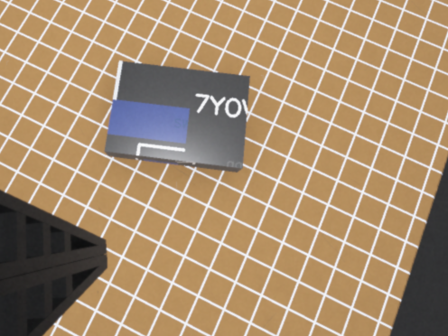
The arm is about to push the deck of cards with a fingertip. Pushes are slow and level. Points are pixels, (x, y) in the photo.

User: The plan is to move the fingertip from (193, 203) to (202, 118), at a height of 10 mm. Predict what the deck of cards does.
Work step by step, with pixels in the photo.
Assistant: In the photo, it goes mostly up.
The center of mass is at (178, 116).
The push's line passes right of the center of mass.
Pushing up, right of the center of mass, turns it counterclockwise.
Answer: It slides, and turns counterclockwise by about 25° (seen from above).
